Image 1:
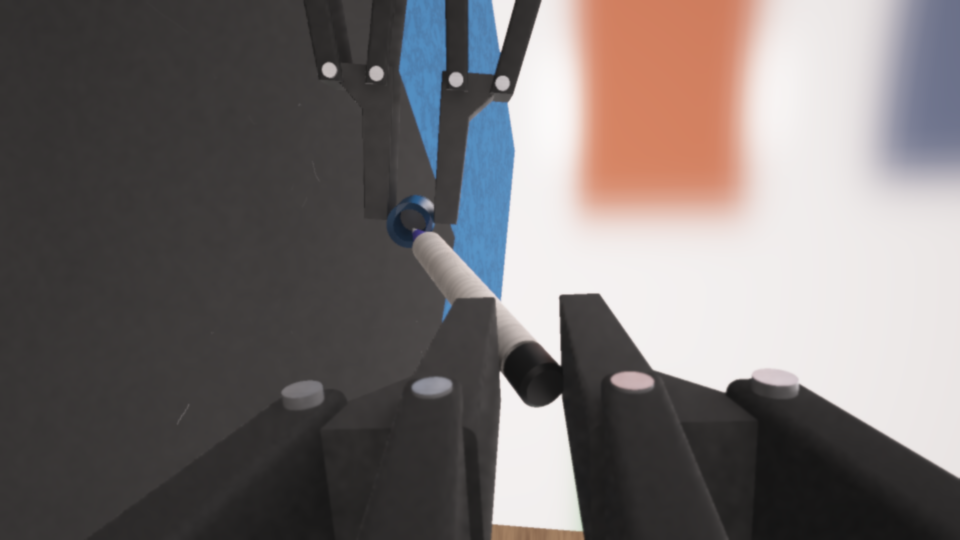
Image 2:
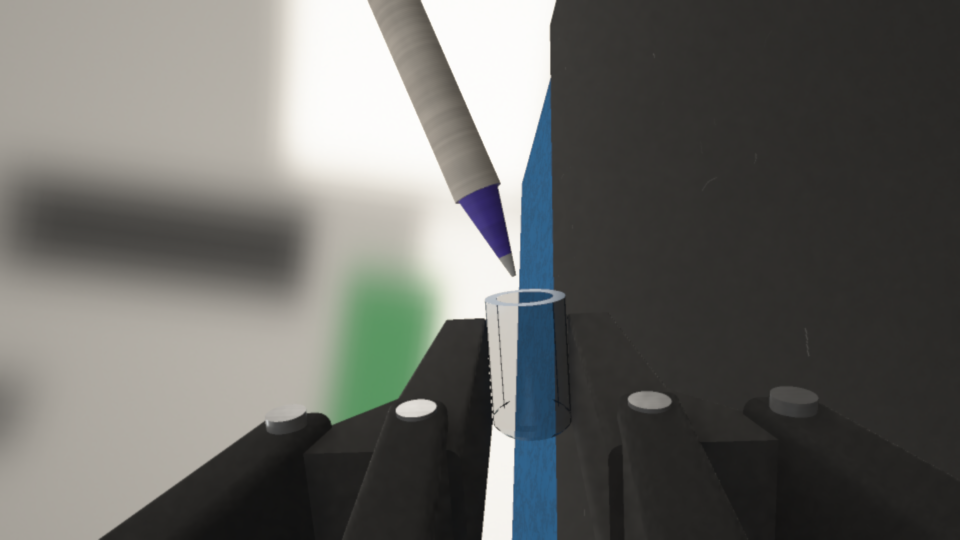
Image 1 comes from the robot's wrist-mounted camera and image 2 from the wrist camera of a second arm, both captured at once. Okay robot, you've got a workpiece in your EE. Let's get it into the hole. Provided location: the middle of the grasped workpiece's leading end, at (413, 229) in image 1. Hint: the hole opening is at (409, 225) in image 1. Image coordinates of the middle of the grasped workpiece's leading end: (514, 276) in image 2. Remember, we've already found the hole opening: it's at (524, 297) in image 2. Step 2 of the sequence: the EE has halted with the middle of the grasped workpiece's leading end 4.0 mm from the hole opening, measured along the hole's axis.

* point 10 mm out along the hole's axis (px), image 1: (406, 230)
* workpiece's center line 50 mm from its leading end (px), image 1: (463, 289)
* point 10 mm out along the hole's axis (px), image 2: (521, 245)
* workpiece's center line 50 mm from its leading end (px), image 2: (411, 40)
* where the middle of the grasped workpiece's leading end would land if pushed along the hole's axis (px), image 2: (515, 296)
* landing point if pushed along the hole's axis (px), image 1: (414, 227)

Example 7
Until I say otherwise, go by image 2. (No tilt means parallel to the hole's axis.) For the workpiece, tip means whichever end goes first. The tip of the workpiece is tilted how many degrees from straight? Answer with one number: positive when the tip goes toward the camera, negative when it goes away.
+8°

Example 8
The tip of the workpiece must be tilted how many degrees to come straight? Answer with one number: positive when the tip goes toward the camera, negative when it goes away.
-8°

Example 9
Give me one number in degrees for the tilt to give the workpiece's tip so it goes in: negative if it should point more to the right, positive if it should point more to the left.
+20°

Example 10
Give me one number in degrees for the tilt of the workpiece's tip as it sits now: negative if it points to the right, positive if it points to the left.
-20°
